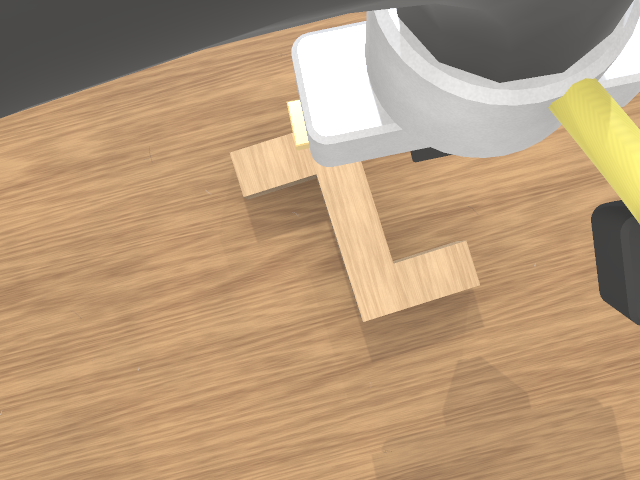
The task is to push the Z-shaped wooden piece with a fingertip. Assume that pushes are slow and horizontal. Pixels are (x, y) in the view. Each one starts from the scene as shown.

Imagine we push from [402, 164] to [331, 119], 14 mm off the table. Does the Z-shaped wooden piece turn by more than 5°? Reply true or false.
true

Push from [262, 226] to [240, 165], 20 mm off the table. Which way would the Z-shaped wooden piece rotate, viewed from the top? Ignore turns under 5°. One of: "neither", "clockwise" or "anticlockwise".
clockwise
